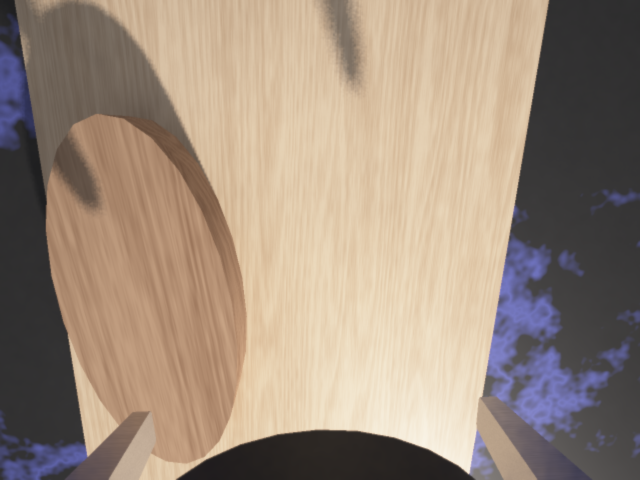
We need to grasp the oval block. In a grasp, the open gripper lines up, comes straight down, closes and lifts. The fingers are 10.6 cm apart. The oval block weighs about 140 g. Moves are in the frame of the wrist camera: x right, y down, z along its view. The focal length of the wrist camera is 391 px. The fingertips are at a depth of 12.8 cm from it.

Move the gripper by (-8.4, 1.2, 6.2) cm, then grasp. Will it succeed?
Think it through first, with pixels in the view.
Open fingertips: (33, 390) and (253, 381)
Their height above the table: 1.2 cm
Way in: clear.
The fingers overlap it by 1.6 cm from their tips.
Width at the pads: 5.7 cm
Once gripped, the pads press on it about 20° from head-on.
Weight: about 140 g
Center of mass: (159, 298), 4.6 cm horizontally from the middle of where it's gripped
The pads can hold that.
Answer: Yes.

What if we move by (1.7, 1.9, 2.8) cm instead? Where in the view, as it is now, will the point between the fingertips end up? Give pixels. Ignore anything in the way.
(359, 433)

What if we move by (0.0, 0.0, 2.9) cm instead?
(317, 385)

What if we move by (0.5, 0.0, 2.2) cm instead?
(330, 392)

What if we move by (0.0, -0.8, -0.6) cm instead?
(316, 400)
